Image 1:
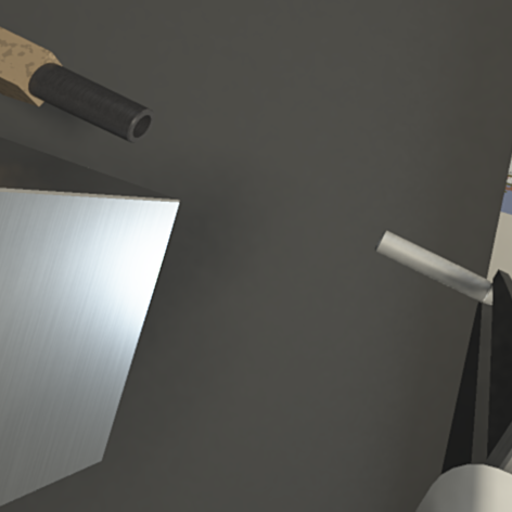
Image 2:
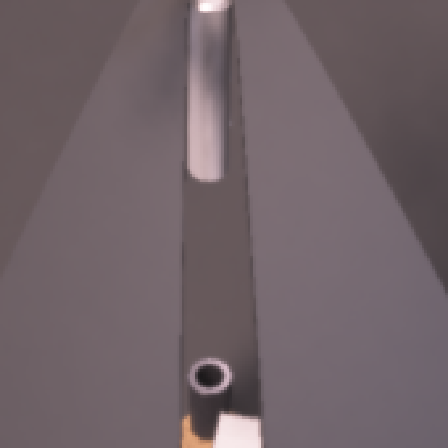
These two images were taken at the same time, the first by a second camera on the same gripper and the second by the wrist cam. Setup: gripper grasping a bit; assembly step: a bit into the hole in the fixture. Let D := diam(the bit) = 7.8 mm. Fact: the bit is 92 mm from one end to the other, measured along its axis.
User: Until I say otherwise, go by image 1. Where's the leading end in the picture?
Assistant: [379, 239]
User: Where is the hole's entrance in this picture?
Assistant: [142, 126]
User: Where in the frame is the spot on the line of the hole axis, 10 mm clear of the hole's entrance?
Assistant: [173, 141]
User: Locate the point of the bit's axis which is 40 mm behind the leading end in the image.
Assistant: [484, 290]
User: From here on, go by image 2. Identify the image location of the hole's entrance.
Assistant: [209, 375]
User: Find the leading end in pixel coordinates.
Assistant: [208, 170]
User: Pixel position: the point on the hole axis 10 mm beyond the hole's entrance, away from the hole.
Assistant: [209, 357]
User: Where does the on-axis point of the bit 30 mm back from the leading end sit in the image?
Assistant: [209, 48]
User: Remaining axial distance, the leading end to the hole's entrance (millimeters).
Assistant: 80.5 mm
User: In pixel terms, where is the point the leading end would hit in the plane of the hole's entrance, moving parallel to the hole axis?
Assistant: [209, 375]
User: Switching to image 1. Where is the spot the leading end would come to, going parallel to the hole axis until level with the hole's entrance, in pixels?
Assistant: [142, 126]
